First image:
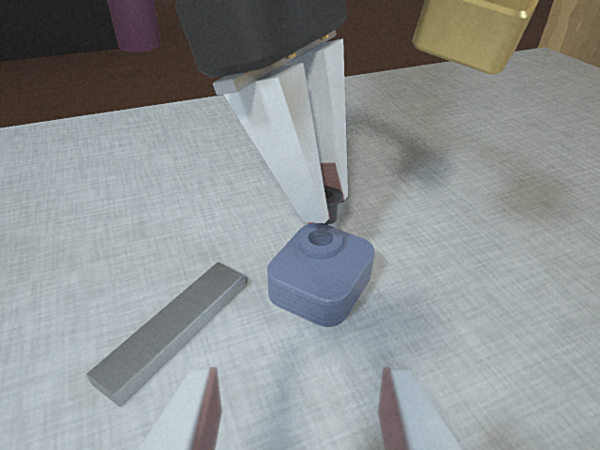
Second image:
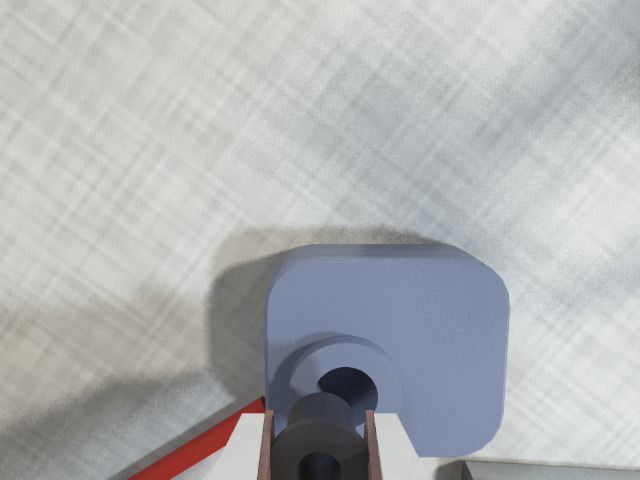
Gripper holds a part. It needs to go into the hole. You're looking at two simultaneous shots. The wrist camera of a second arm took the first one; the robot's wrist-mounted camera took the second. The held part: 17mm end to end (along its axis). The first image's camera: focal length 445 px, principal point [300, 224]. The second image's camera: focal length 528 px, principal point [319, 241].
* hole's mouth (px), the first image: [320, 237]
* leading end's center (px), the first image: [325, 217]
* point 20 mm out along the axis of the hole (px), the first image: [321, 212]
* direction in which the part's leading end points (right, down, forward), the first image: [0.01, 0.81, 0.59]
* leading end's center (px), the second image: [321, 423]
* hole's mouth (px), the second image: [345, 397]
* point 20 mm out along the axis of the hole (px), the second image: [350, 442]
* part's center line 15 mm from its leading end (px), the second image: [319, 465]
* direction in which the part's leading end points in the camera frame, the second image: [0.03, -0.19, 0.98]
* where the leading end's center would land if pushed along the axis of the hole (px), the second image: [321, 399]
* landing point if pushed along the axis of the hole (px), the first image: [324, 232]

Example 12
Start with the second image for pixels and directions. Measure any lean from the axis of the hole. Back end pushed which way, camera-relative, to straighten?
Toward the camera.

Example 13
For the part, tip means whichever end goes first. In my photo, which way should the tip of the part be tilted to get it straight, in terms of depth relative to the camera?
Away from the camera

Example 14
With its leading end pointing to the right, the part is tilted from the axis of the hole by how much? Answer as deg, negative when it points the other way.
2

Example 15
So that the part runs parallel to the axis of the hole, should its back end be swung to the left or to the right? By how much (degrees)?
right, 2 degrees
